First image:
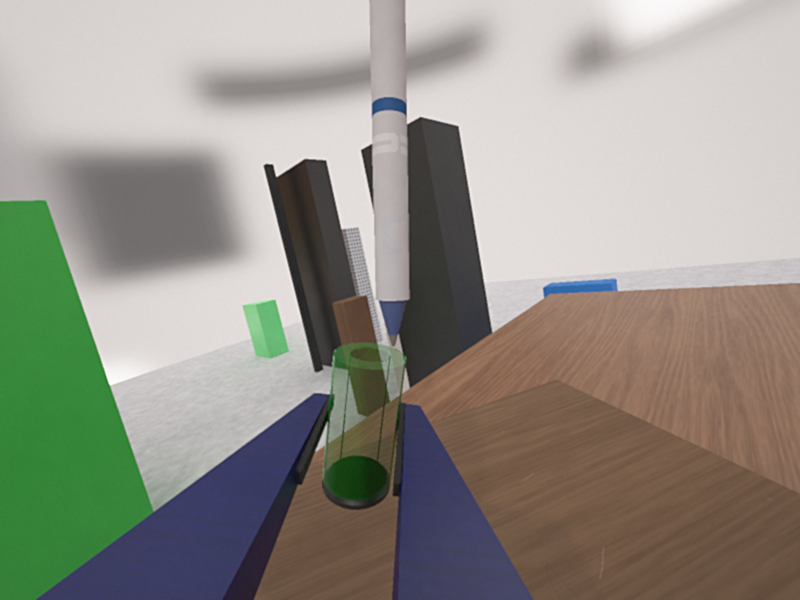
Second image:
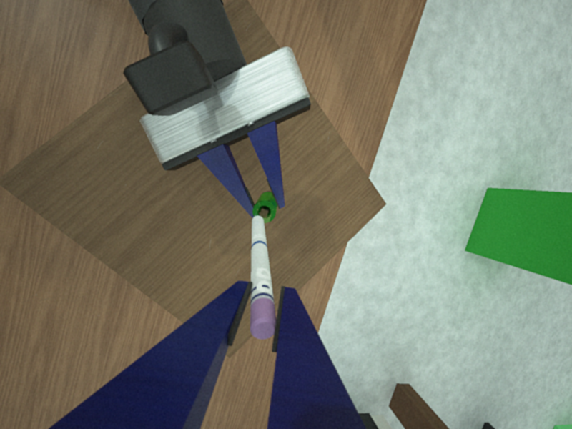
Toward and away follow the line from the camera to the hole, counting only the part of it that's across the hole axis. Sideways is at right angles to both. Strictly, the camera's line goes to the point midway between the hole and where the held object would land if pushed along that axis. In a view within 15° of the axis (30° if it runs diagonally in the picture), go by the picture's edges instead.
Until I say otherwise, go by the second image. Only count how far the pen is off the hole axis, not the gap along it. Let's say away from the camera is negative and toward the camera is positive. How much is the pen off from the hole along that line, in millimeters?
-4.5 mm
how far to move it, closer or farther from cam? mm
closer, 4.5 mm
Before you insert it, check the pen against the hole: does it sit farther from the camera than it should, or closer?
Farther
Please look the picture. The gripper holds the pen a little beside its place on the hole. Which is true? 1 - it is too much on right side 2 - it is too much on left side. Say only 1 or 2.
2
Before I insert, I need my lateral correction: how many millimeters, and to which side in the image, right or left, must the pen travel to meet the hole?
3.7 mm, right
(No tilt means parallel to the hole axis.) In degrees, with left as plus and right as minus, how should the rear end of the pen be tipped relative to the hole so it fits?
+9°
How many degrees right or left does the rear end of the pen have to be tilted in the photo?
9° left.
